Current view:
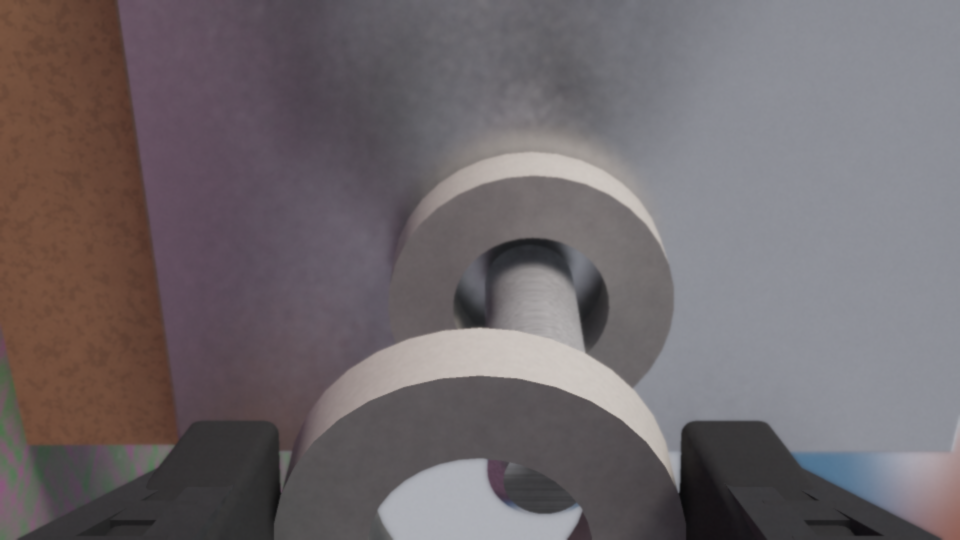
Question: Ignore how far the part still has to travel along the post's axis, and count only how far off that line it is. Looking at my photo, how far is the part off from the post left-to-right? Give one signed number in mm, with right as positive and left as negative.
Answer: -6.3 mm
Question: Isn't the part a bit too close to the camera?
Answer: Yes
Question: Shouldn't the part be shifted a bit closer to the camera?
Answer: No
